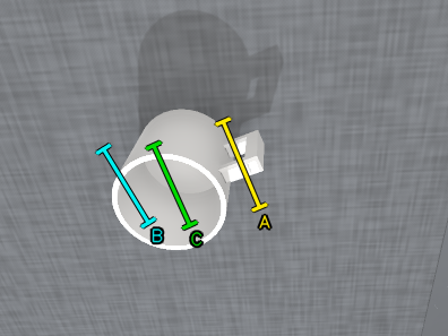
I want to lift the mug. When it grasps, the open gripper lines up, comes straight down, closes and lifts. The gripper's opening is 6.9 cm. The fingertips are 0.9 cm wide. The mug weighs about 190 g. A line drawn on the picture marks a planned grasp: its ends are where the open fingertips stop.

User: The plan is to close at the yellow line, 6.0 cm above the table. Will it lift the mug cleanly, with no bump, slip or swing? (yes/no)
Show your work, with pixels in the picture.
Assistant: Open fingertips: (223, 121) and (259, 207)
Way in: clear.
The fingers overlap it by 0.5 cm from their tips.
Width at the pads: 1.1 cm
Once gripped, the pads press on it head-on.
Weight: about 190 g
Center of mass: (187, 170), 4.8 cm horizontally from the middle of where it's gripped
The pads can hold that.
Answer: yes
